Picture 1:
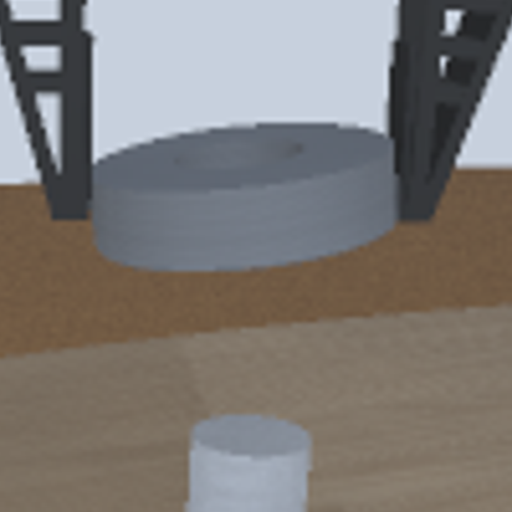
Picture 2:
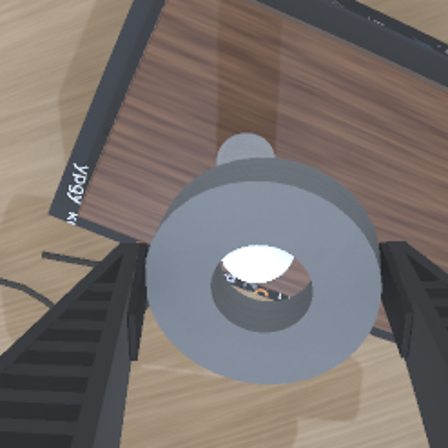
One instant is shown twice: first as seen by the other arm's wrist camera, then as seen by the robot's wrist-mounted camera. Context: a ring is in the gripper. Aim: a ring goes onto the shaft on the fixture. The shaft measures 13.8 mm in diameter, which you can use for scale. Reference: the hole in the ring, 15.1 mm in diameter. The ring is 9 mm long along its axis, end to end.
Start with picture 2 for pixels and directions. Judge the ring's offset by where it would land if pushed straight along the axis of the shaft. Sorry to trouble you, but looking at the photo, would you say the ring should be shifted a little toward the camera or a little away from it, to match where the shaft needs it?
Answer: away

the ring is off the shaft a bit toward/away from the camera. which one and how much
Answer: toward, 9.8 mm

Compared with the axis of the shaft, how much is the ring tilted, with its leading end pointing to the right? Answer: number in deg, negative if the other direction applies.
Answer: +10

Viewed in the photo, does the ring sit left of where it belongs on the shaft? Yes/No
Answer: No

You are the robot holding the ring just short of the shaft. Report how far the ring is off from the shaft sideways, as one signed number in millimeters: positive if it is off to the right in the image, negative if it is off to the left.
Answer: +1.4 mm
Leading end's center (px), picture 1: (246, 227)
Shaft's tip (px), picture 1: (251, 435)
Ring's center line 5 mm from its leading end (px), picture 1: (242, 186)
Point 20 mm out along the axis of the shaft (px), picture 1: (263, 267)
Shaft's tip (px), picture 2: (257, 250)
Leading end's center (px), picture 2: (267, 260)
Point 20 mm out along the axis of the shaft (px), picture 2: (265, 306)
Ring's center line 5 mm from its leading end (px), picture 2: (264, 276)
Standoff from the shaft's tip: 22.3 mm
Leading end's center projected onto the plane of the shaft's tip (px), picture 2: (258, 202)
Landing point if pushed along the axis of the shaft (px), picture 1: (235, 406)

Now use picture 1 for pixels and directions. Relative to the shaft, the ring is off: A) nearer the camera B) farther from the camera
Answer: B

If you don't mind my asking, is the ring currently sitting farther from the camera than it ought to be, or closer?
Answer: farther
